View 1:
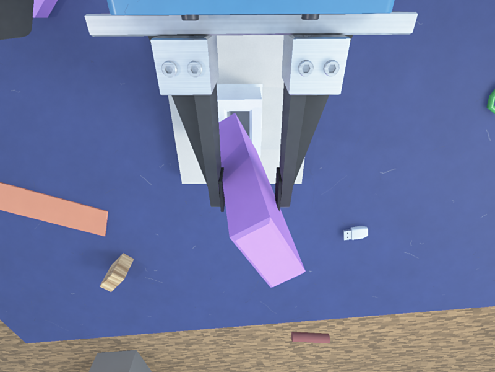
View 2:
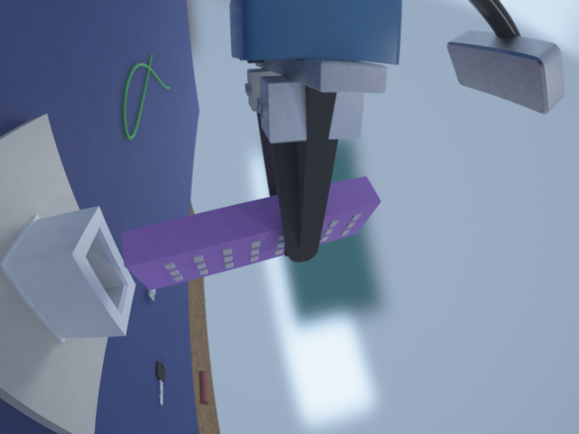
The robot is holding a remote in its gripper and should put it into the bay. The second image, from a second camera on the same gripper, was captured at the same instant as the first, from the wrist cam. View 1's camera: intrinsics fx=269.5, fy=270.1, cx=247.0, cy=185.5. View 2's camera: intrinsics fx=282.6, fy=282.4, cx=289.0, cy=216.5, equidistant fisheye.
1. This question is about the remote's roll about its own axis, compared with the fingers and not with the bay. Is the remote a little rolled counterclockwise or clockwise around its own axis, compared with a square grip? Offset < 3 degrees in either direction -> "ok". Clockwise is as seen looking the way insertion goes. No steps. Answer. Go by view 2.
Counterclockwise
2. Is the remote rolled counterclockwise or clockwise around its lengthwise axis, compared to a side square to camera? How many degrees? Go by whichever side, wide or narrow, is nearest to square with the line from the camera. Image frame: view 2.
Clockwise, 25 degrees
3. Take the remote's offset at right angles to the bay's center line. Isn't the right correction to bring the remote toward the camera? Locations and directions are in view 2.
No
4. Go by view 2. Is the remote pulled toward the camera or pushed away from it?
pulled
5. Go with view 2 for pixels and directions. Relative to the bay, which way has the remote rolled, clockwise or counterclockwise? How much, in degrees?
Counterclockwise, 28 degrees
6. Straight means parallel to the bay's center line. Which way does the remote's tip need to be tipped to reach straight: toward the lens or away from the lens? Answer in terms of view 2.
Away from the lens, by 7°.
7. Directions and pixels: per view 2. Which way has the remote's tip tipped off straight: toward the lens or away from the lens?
Toward the lens, by 7°.
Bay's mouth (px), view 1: [238, 134]
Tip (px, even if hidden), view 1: [236, 137]
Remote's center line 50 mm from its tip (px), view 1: [246, 171]
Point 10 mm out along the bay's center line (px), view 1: [238, 139]
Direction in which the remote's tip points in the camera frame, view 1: [-0.14, -0.53, 0.84]
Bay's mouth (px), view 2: [109, 272]
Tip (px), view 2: [134, 264]
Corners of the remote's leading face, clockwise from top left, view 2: [121, 236], [143, 263], [147, 287], [124, 265]
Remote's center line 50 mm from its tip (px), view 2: [242, 237]
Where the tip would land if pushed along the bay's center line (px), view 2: [106, 268]
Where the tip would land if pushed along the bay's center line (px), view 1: [237, 129]
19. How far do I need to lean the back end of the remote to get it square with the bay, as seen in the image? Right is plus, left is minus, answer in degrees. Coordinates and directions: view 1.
-9°
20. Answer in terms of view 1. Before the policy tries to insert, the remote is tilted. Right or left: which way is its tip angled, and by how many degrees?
Left, 9 degrees
